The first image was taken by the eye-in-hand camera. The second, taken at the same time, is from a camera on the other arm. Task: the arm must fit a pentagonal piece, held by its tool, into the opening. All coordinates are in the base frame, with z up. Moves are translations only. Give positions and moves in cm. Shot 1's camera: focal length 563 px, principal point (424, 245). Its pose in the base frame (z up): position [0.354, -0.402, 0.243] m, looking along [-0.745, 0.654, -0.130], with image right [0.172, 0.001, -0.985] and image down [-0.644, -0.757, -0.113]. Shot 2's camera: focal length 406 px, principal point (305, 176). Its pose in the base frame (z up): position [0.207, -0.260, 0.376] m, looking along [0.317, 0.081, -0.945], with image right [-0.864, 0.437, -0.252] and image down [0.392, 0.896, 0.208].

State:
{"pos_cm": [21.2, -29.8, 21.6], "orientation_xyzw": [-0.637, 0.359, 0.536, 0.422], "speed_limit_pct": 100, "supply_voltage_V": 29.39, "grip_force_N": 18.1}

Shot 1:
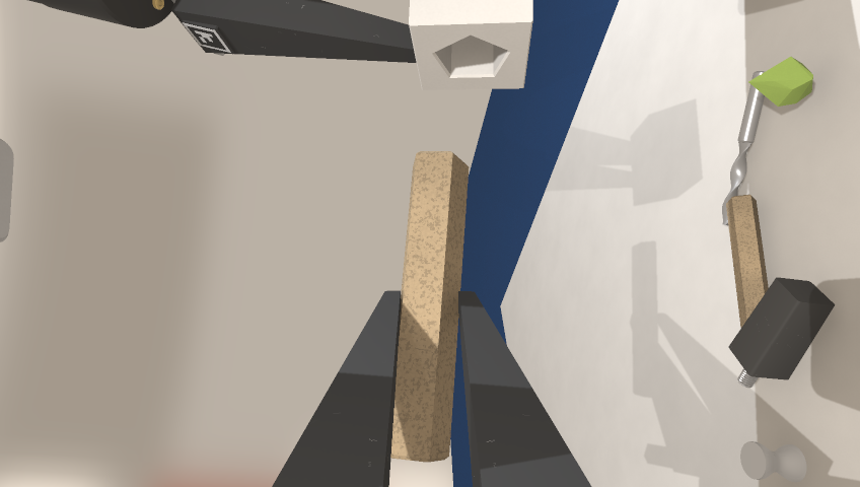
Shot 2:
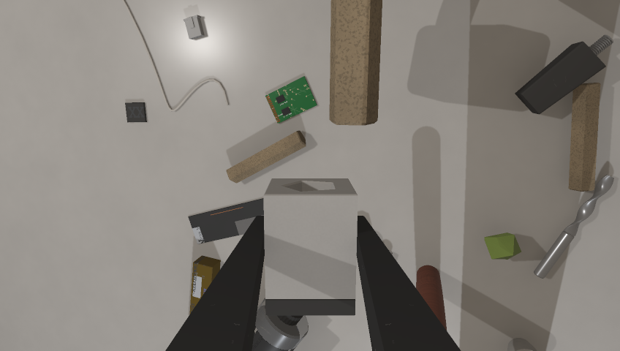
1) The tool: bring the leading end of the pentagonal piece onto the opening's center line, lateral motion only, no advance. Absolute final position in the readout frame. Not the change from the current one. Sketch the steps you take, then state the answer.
Now at [21.2, -29.8, 21.6]
Move by [1.7, -0.8, -0.6]
x: 21.2 + 1.7 = 22.9
y: -29.8 - 0.8 = -30.6
z: 21.6 - 0.6 = 21.0
Answer: [22.9, -30.6, 21.0]
